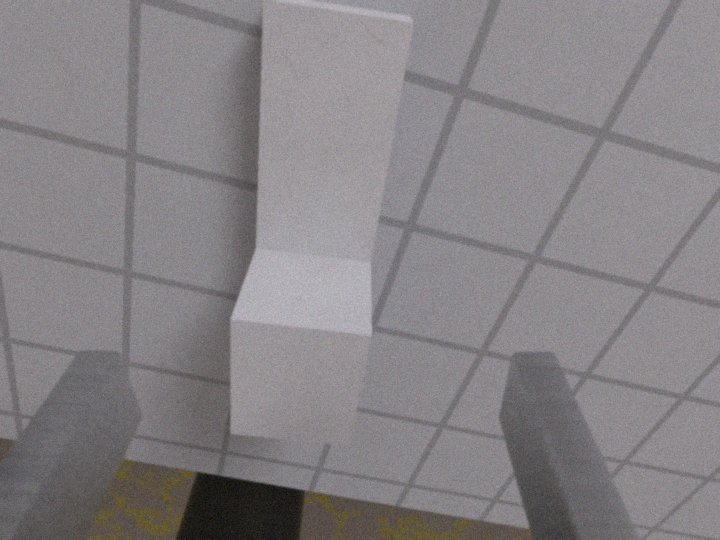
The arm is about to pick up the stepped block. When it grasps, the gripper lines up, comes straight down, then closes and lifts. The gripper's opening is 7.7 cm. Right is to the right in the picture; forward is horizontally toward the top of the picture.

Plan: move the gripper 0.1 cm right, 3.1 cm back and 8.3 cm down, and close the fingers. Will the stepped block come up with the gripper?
Yes.
